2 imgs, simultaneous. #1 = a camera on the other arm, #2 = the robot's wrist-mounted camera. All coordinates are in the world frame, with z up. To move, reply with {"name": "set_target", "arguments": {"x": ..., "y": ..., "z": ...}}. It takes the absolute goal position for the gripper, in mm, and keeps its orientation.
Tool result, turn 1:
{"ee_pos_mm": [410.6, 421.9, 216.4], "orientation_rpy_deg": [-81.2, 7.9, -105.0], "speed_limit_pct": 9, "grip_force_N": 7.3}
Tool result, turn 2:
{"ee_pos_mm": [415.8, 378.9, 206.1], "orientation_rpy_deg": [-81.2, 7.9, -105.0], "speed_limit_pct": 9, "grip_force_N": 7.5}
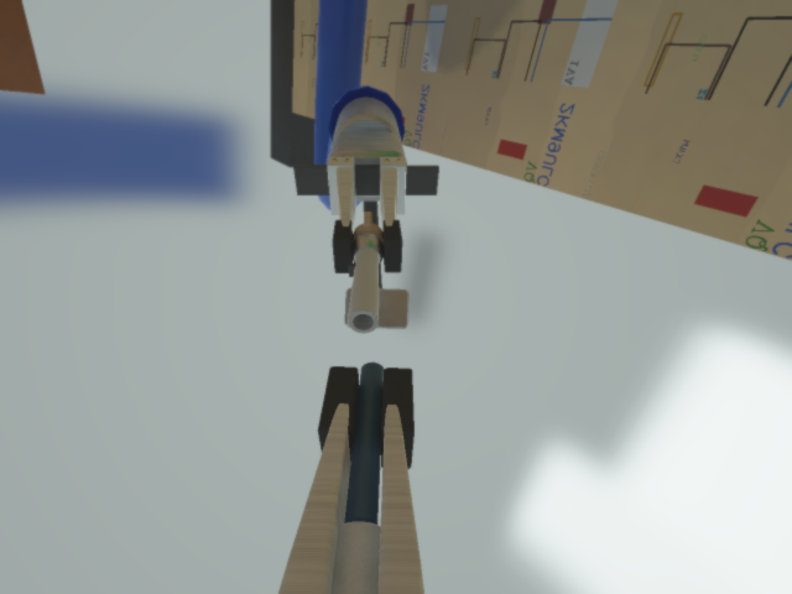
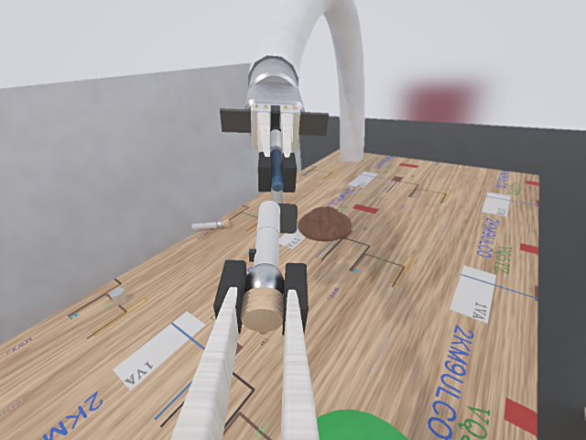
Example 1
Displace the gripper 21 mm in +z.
{"name": "set_target", "arguments": {"x": 415.8, "y": 378.9, "z": 227.1}}
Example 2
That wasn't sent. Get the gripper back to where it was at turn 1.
{"name": "set_target", "arguments": {"x": 410.6, "y": 421.9, "z": 216.4}}
